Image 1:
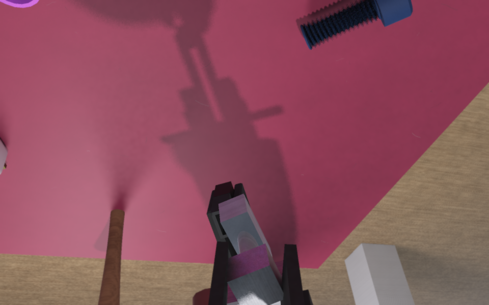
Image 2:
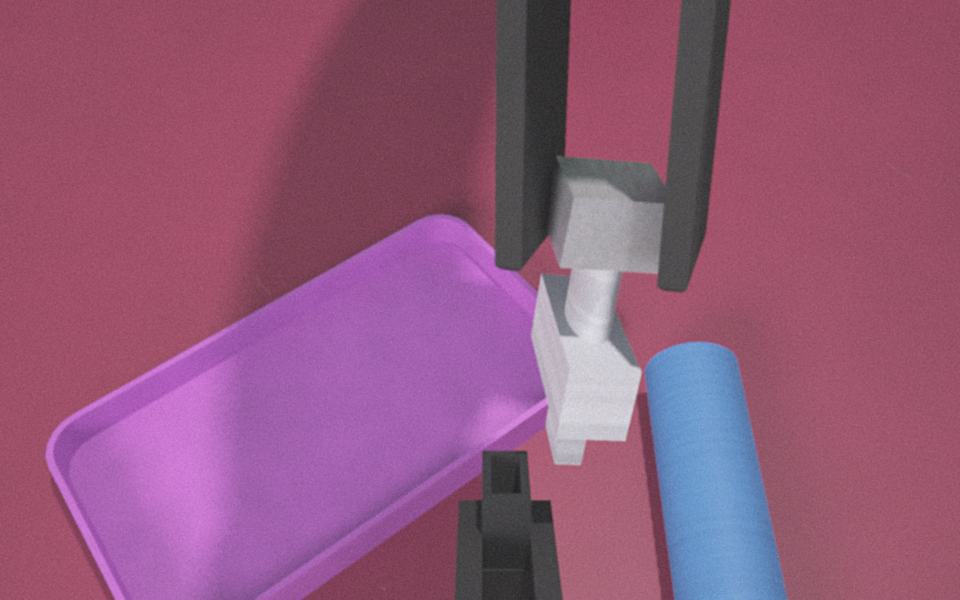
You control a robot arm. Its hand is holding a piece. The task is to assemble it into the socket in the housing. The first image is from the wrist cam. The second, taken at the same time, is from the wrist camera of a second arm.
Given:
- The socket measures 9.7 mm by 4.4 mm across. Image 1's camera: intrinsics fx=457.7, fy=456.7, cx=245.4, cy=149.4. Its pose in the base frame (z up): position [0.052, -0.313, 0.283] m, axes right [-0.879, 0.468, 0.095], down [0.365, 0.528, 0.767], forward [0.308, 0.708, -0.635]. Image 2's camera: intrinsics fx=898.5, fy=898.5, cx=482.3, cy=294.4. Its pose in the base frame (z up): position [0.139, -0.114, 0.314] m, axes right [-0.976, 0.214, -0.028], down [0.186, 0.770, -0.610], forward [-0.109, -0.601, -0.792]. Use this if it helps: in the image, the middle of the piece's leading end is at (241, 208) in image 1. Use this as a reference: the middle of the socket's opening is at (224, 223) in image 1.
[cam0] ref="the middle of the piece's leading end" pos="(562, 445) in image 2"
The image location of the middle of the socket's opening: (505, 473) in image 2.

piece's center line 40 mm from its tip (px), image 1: (255, 280)
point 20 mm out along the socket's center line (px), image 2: (507, 355)
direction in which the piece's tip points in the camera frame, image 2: [-0.11, 0.87, 0.48]
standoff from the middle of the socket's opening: 1.5 mm
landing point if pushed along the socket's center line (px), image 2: (562, 453)
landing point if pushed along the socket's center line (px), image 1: (241, 207)
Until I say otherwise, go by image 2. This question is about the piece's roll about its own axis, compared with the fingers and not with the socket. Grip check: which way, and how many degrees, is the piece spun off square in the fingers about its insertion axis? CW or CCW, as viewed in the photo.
CCW 24.0°
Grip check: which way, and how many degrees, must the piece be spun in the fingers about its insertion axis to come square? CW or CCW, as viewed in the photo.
CW 24.0°
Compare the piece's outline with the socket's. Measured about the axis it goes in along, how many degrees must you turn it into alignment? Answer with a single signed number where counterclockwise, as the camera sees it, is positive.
-5.2 degrees
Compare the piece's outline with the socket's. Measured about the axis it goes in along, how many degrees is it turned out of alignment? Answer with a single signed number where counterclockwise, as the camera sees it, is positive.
+5.2 degrees
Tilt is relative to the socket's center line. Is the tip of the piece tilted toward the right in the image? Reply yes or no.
no
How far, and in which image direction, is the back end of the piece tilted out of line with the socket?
6.7° to the right
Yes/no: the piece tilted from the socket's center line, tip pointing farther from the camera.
yes
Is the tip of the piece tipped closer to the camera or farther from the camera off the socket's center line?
farther
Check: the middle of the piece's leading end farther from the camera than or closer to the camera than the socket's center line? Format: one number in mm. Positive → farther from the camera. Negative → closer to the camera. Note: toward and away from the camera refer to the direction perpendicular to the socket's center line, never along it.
+5.9
